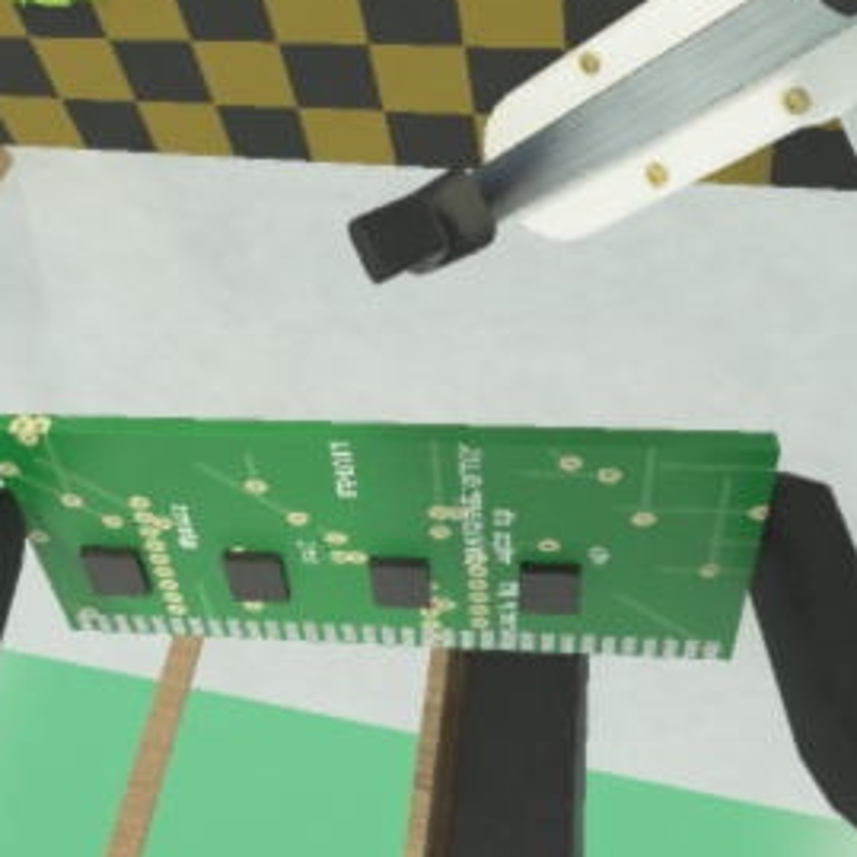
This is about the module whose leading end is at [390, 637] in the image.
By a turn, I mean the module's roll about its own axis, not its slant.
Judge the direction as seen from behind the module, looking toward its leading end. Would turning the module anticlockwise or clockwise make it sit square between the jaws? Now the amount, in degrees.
4.8° anticlockwise
